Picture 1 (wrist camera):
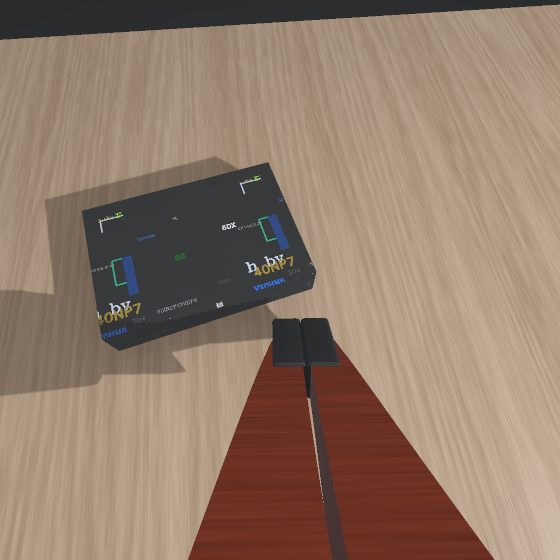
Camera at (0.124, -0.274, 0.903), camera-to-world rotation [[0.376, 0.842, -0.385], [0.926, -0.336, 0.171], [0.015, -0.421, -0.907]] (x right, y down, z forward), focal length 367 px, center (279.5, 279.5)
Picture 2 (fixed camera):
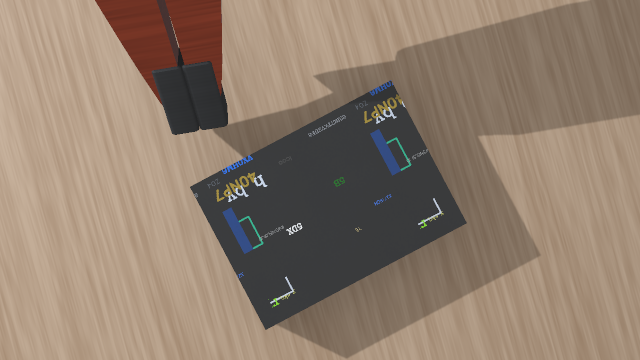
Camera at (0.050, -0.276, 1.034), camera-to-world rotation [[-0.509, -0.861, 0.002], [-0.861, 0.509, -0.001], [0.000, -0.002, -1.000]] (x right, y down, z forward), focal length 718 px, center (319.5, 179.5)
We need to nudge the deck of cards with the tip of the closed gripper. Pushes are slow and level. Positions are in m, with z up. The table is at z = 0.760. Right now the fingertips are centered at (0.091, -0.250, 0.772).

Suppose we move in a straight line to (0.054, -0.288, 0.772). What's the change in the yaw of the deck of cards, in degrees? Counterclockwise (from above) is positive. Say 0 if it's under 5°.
-20

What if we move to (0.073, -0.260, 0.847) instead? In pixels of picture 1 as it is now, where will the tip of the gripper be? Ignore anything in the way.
(244, 161)

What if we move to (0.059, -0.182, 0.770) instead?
(413, 214)

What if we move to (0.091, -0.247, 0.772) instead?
(308, 330)

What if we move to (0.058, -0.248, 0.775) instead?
(272, 255)
